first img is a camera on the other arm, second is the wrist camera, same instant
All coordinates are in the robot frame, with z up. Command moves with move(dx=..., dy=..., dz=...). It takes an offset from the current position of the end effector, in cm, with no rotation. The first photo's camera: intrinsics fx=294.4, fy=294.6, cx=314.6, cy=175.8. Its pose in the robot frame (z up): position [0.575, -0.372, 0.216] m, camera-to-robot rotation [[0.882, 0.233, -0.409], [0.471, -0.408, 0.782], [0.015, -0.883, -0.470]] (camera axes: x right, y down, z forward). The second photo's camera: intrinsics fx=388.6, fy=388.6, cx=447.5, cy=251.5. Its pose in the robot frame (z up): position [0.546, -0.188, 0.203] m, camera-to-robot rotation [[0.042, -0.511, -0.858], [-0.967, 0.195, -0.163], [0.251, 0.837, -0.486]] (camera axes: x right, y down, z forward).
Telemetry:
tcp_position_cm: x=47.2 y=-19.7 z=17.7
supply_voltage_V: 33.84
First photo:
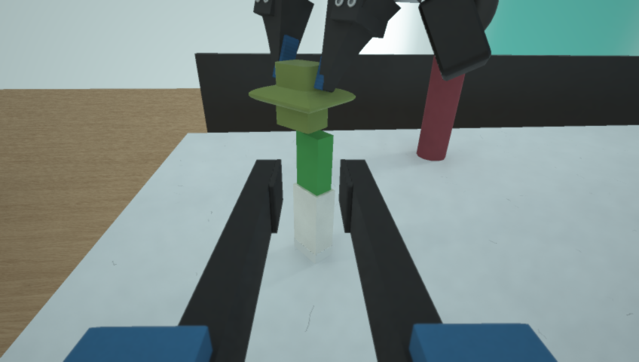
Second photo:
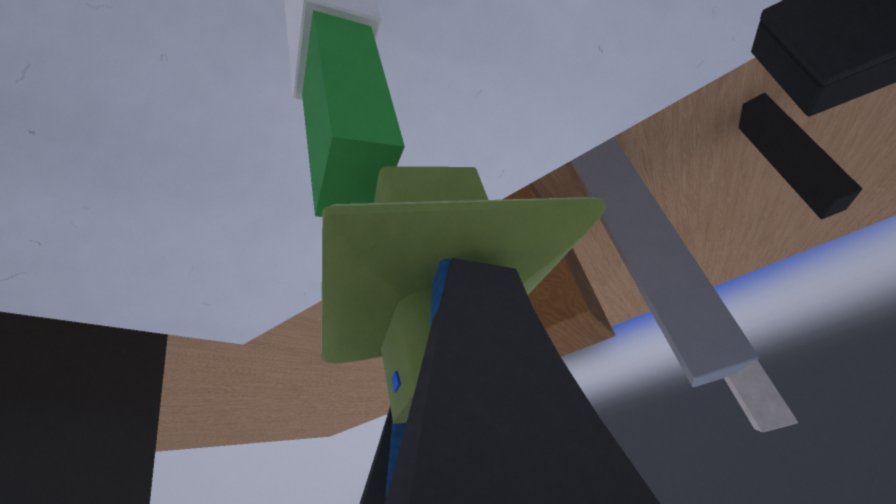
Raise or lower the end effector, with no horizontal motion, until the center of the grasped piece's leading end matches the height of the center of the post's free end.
move(dx=0.0, dy=0.0, dz=-0.8)
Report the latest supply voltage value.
33.84 V
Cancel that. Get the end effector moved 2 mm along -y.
move(dx=0.0, dy=-0.2, dz=0.0)
